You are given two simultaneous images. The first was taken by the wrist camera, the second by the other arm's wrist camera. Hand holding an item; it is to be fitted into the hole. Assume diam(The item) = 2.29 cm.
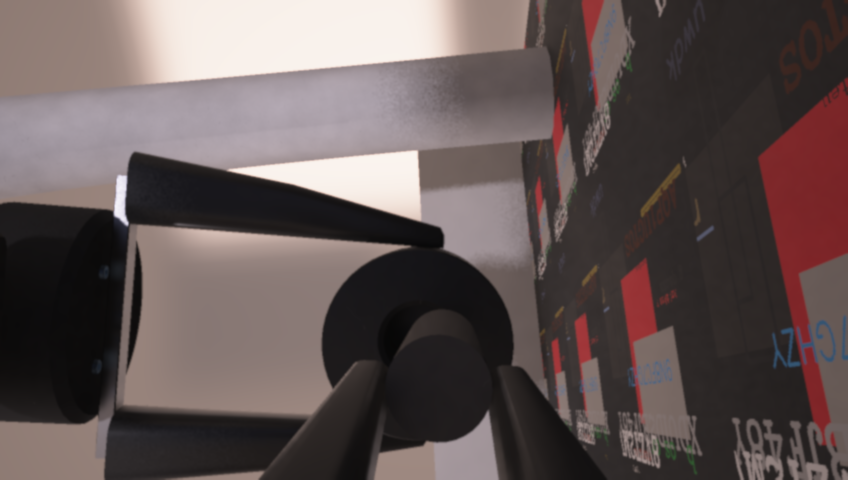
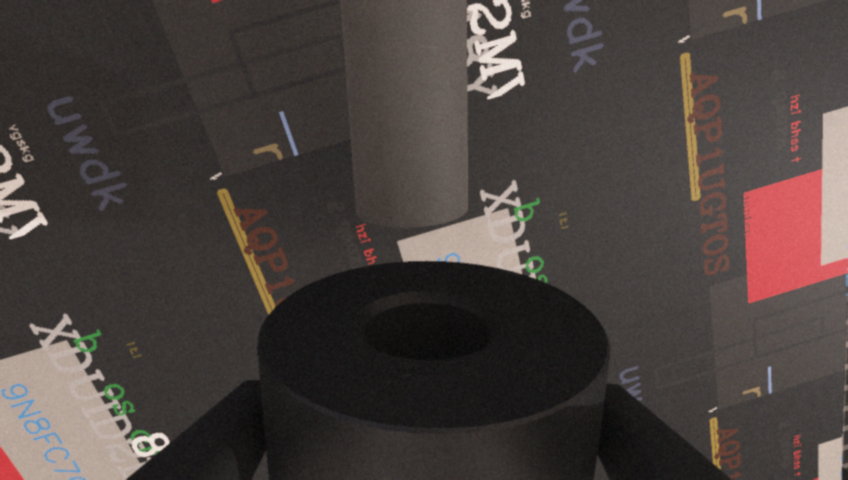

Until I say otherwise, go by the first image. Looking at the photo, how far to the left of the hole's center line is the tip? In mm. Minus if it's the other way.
-8.4

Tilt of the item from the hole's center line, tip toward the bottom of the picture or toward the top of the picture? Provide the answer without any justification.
down

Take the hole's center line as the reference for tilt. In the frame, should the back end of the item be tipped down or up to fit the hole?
down

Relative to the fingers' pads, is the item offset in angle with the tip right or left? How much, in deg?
right, 1 degree

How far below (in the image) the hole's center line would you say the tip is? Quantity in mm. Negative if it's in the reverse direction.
-2.8

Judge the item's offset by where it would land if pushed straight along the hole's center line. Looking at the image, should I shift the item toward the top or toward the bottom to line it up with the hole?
Shift it toward the bottom of the image.
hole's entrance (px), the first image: (418,341)
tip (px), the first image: (442,344)
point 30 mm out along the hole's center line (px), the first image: (415,358)
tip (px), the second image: (412,208)
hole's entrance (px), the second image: (427,321)
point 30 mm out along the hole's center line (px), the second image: (429,179)
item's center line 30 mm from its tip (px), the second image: (405,56)
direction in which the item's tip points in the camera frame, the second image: [0.03, 0.93, 0.36]
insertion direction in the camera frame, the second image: [-0.01, 0.94, 0.34]
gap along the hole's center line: 21.7 mm
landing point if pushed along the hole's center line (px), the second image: (411,304)
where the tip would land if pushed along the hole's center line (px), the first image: (442,333)
